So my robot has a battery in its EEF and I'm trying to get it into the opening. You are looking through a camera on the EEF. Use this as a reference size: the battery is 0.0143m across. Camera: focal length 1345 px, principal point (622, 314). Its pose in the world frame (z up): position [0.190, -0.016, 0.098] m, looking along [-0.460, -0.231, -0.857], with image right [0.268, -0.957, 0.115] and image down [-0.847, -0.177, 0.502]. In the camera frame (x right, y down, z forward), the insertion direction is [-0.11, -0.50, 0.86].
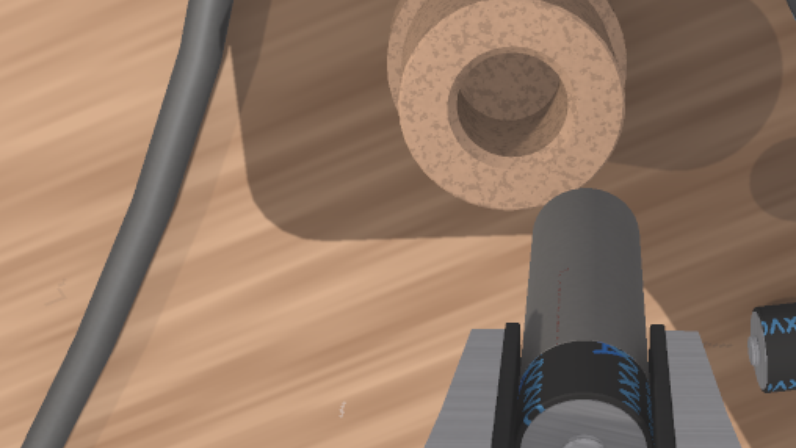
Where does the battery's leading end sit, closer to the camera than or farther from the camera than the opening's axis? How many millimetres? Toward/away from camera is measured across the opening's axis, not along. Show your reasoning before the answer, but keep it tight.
Tip at (586, 235), opening at (513, 109)
Gap along the axis ≈ 7.8 mm
Pushed straight in, it lands at (581, 210)
Its miss has a component of 110.5 px farther from the camera
Scale that way ≈ 6.8 px/mm
Offset = 110.5 / 6.8 = 16.2 mm
Final answer: farther, 16.2 mm
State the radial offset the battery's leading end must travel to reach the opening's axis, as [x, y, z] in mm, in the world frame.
[12.4, 12.6, 0.0]
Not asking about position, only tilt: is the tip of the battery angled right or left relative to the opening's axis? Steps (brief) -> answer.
Tip at (586, 235)
30 mm back along its center line: (584, 351)
If it were straight, that would be at (610, 353)
The difference has a component of 24.6 px left
At about 8.74 px/mm, that's 24.6 / 8.74 = 2.8 mm
Its back end leans asin(2.8 / 30) = 5° that way, so its tip points right
Final answer: right
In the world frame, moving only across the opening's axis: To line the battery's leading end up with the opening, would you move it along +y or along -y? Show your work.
Move right ≈ -6.8 mm, along [0.39, -0.92, 0.00]
Move farther from the camera ≈ -16.3 mm, along [-0.92, -0.39, 0.00]
y: -6.8 × -0.92 + -16.3 × -0.39 = 12.6 mm
Final answer: +y
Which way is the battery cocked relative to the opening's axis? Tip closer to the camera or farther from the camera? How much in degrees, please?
farther, 1 degree
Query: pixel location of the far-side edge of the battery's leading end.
(593, 282)
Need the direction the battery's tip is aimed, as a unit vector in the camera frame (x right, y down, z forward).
[-0.02, -0.49, 0.87]
